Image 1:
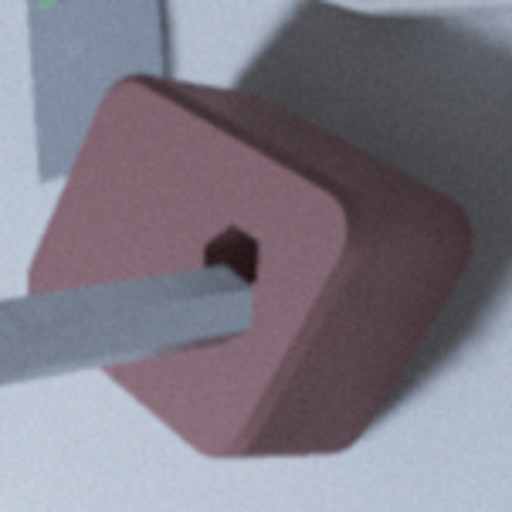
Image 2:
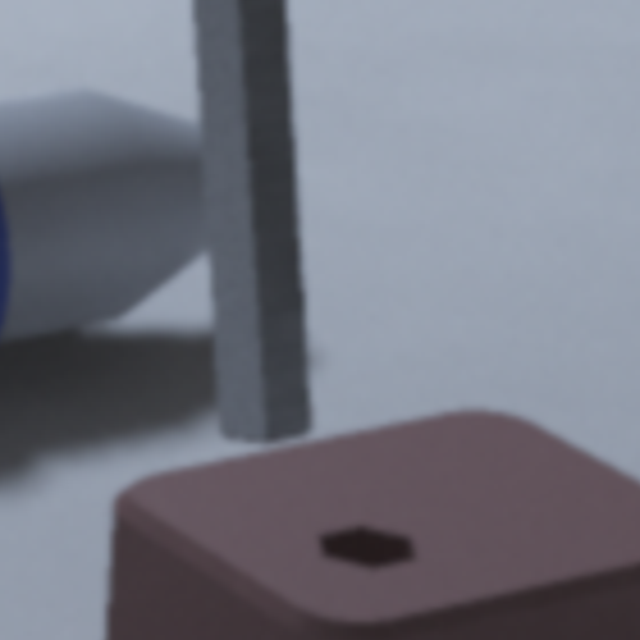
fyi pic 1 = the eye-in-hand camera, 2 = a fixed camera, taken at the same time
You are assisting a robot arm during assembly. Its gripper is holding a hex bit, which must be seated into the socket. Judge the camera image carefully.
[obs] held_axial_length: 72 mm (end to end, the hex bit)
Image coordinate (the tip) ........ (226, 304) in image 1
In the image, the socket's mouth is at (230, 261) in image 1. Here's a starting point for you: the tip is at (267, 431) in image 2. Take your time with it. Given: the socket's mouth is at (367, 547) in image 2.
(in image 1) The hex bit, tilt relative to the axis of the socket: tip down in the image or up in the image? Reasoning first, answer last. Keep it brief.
Tip at (226, 304)
30 mm back along its center line: (20, 339)
If it were straight, that would be at (24, 294)
The difference has a component of 45.8 px down in the image
At about 10.02 px/mm, that's 45.8 / 10.02 = 4.6 mm
Its rear end leans asin(4.6 / 30) = 9° that way, so its tip points up in the image
=> Up
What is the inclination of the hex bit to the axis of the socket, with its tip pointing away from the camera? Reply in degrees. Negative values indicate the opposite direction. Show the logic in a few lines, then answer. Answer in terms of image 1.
If it were straight, the hex bit would be seen about 39° from end-on
It's seen about 41° from end-on
Its rear end leans 41 - 39 = 2° away from the camera, so its tip points towards the camera
=> -2
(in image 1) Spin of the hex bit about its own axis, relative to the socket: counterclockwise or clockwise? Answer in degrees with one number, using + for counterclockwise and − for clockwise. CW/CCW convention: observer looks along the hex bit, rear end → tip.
-6
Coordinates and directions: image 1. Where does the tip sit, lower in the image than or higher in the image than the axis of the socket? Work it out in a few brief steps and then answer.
Tip at (226, 304), socket at (230, 261)
Gap along the axis ≈ 13.3 mm
Pushed straight in, it lands at (303, 308)
Its miss has a component of 41.9 px down in the image
Scale that way ≈ 8.42 px/mm
Offset = 41.9 / 8.42 = 5.0 mm
=> Lower
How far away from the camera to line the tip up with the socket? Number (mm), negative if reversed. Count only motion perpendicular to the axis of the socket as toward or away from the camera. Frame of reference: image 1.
10.7
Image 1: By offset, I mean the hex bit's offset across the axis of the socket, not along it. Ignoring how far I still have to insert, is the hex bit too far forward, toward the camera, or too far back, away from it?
It's too far forward.
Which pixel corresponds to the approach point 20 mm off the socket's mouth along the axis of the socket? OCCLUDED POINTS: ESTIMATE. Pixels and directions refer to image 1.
(114, 253)
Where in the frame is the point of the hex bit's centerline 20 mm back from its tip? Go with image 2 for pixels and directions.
(252, 205)
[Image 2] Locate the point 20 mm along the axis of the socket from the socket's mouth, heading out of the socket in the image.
(385, 334)
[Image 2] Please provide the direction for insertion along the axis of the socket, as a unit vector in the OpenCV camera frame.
[0.01, 0.92, 0.40]
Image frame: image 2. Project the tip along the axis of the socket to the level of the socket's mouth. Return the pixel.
(256, 573)
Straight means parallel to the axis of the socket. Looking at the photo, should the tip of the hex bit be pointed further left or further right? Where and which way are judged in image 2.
It should be pointed further left.
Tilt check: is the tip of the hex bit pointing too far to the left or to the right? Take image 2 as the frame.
right
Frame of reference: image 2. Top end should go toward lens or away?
toward
